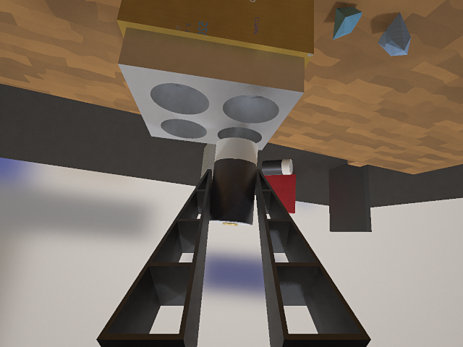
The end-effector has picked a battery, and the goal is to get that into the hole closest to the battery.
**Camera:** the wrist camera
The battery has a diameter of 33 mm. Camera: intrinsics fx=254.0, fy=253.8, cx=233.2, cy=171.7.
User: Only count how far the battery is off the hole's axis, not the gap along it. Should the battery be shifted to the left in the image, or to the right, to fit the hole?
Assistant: It should be shifted to the right.
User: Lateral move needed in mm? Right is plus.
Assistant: 1.3 mm
